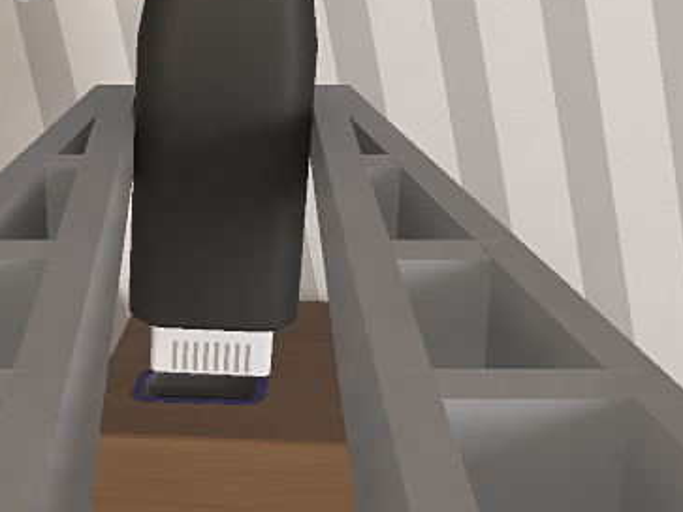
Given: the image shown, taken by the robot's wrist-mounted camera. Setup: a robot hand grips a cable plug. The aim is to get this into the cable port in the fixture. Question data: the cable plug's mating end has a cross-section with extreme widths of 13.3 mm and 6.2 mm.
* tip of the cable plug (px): (210,361)
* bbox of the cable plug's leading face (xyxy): [149, 345, 270, 377]
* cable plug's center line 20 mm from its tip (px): (219,195)
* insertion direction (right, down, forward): [0.03, 0.97, 0.25]
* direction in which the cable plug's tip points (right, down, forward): [-0.05, 0.95, 0.31]
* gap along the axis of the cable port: 7.8 mm
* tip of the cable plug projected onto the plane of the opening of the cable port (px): (212,425)
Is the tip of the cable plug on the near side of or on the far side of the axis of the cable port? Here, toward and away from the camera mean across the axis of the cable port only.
near side
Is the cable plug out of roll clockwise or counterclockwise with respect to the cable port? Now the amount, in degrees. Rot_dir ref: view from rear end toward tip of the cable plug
7.4 degrees counterclockwise
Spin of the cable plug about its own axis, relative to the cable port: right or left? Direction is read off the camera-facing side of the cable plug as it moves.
right
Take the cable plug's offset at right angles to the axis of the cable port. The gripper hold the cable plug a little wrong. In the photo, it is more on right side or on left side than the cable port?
Right side
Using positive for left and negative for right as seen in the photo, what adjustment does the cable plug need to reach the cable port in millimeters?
+1.2 mm
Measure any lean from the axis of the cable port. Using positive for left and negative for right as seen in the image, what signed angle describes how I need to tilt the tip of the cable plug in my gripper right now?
-4.4°
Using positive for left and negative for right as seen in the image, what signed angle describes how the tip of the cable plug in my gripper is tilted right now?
4.4°
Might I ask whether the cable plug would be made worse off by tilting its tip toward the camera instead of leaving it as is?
No
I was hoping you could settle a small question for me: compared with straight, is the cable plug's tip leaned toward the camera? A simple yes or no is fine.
No
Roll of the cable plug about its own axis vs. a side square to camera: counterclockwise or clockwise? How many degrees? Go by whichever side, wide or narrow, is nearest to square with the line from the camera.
1.0 degrees counterclockwise
